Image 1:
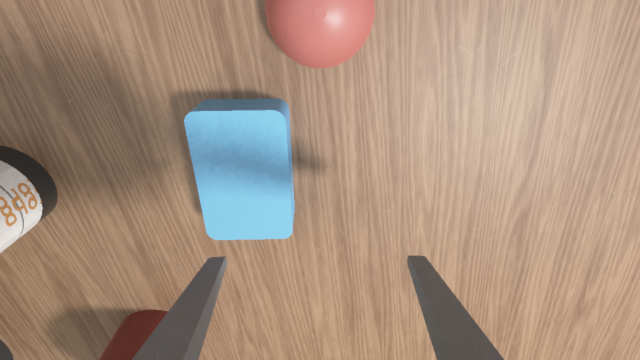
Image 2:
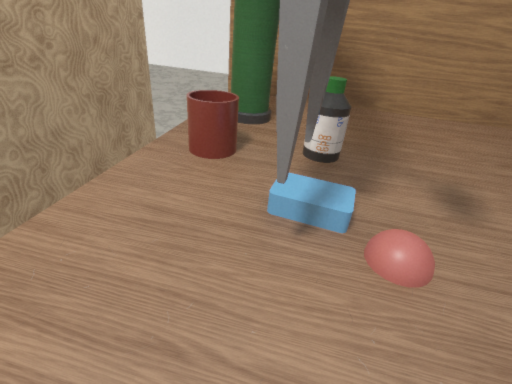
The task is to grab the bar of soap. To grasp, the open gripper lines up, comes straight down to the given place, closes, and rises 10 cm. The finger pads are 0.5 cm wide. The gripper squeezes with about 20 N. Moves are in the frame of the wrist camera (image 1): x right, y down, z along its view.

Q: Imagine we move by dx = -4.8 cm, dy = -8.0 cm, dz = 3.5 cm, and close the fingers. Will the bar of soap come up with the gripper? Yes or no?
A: Yes

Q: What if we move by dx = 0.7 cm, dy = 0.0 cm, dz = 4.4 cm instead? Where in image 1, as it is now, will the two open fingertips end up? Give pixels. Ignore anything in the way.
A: [258, 242] and [401, 241]

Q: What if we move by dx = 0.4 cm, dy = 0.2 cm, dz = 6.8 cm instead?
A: [260, 239] and [387, 238]

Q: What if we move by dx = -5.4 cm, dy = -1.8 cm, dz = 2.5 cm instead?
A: [140, 217] and [298, 216]

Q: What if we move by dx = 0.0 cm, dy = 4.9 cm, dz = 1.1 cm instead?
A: [232, 349] and [401, 347]
